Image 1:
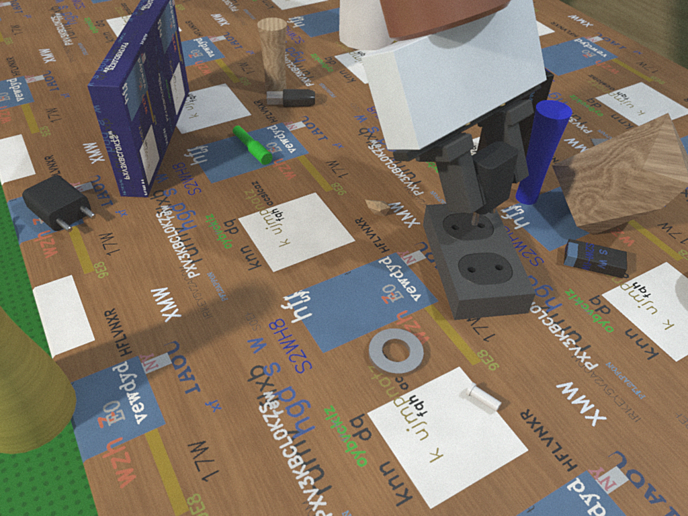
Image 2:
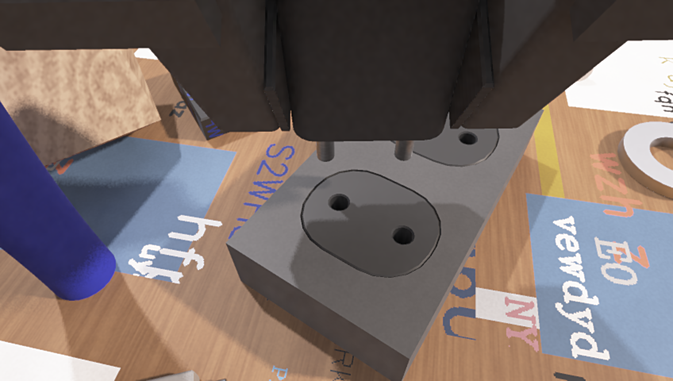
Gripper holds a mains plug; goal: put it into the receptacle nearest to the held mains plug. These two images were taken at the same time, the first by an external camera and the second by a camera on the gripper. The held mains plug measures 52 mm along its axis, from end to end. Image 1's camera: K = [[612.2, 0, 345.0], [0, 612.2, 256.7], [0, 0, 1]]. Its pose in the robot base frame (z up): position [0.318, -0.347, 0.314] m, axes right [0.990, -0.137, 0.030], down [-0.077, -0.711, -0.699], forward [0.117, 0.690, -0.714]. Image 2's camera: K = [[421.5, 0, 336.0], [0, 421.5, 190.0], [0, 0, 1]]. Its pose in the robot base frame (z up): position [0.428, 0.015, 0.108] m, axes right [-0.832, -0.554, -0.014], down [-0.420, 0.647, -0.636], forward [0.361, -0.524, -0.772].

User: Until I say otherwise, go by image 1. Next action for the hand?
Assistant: Swing the mains plug's top 3° right, pivoting on its bottom. Twist it 34° clockwise, as seen from its top. Shift the mains plug 8.8 mm left and 3.5 mm to the far side. Then guide it straight in.
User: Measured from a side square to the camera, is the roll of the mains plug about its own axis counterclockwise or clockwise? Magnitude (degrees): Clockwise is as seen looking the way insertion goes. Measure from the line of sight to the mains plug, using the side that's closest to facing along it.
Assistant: 33° clockwise
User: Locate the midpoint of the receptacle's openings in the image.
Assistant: (468, 226)
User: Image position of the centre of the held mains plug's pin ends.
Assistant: (483, 218)
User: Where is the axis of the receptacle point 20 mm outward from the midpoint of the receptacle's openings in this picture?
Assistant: (473, 205)
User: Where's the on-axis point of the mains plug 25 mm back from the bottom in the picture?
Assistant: (488, 188)
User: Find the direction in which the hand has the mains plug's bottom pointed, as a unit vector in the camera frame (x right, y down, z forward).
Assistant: [0.02, 0.73, 0.68]
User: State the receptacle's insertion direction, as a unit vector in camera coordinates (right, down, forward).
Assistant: [-0.03, 0.70, 0.71]
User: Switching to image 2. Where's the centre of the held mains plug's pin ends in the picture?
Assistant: (364, 155)
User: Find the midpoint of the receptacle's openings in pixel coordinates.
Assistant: (369, 218)
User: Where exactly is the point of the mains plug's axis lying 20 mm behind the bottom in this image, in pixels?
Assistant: (368, 93)
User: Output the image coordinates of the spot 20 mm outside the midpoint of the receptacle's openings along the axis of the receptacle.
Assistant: (374, 165)
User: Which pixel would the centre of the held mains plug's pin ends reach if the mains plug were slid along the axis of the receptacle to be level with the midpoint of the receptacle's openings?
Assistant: (362, 190)
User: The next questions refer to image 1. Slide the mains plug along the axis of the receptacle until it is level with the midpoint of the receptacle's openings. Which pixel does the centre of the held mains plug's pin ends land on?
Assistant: (479, 232)
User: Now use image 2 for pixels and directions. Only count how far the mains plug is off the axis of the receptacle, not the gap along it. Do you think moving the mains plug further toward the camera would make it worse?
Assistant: No
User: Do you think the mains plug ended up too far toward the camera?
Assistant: No
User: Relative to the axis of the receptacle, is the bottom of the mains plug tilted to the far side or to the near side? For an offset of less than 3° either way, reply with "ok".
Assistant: Far side
